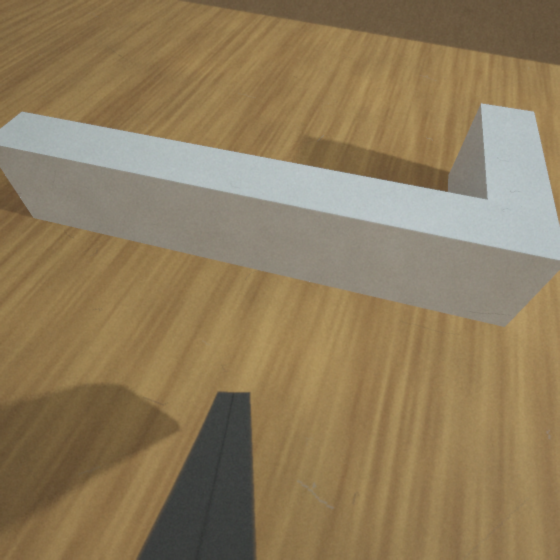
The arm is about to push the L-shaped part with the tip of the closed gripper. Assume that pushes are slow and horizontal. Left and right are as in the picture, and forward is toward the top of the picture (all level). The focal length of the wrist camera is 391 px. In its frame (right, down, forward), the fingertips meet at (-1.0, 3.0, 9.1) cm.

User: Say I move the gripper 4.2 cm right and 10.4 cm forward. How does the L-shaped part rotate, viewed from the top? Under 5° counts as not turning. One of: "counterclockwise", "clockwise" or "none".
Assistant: counterclockwise
